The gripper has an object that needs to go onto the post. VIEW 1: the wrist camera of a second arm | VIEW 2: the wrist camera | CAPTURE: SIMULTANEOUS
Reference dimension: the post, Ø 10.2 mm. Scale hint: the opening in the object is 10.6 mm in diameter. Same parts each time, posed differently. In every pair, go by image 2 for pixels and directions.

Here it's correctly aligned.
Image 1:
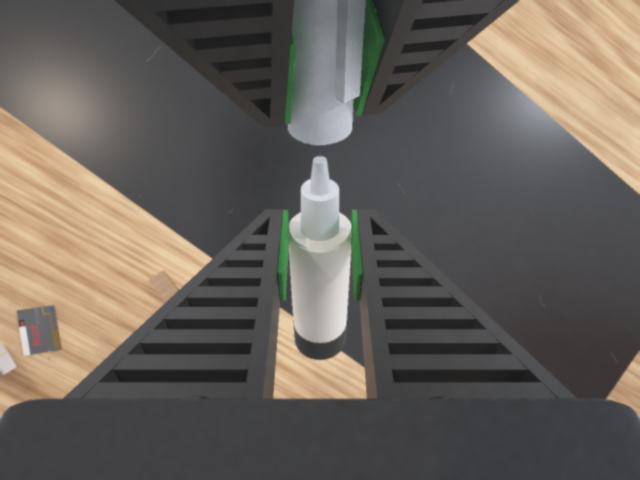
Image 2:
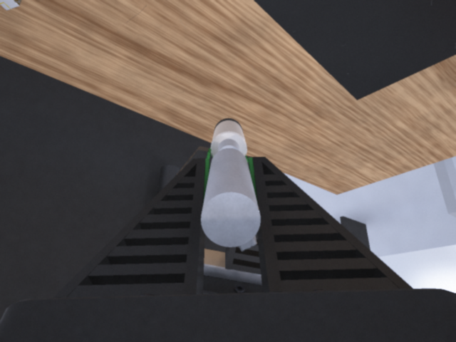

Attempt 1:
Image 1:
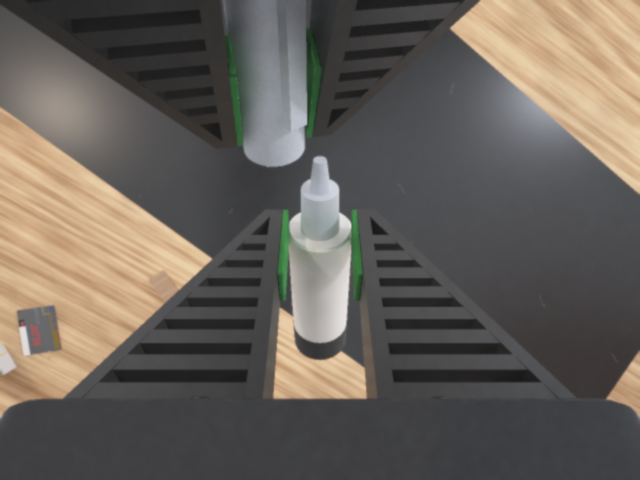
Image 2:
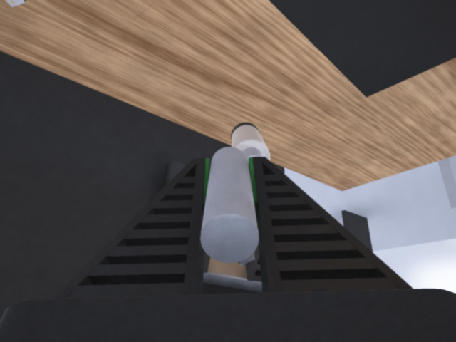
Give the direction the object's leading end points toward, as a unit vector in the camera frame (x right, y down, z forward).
[0.00, -0.38, 0.93]

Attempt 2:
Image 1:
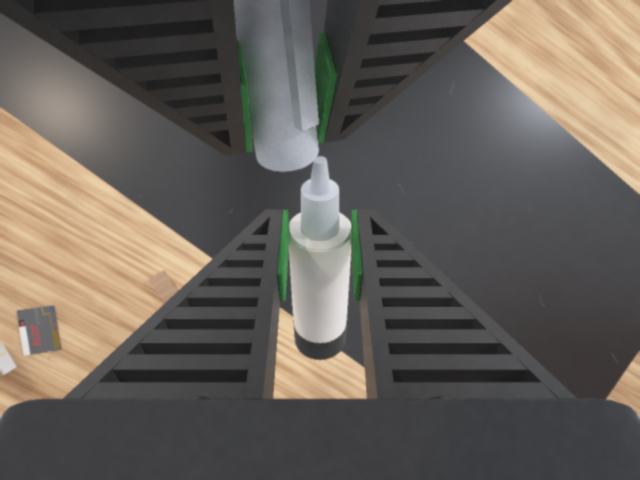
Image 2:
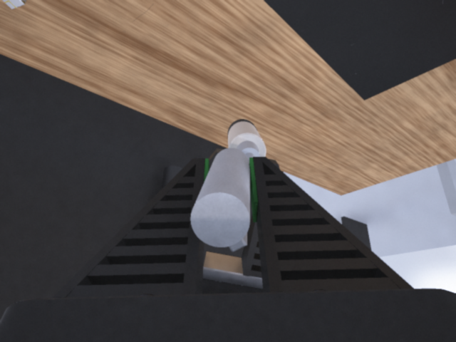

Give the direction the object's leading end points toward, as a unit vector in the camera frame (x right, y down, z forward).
[0.06, -0.27, 0.96]

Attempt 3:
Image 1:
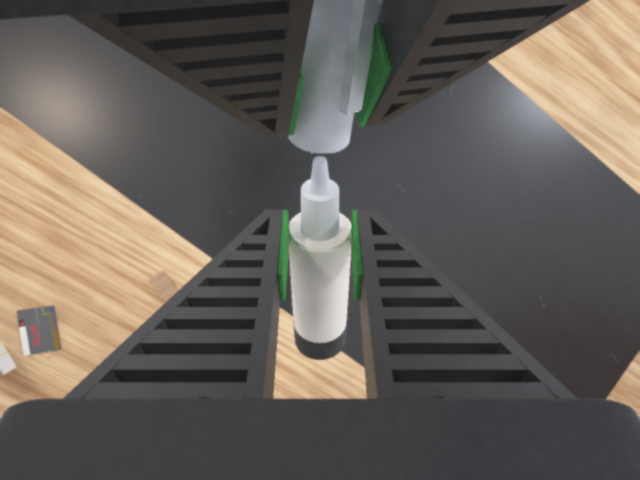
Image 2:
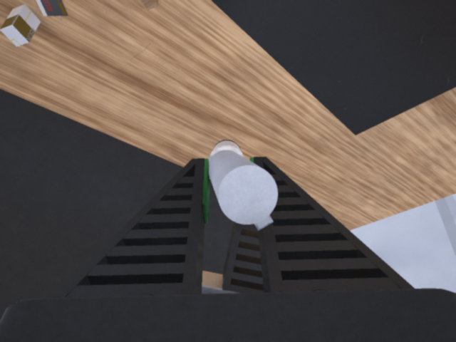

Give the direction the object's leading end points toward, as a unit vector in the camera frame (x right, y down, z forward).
[-0.11, -0.13, 0.99]
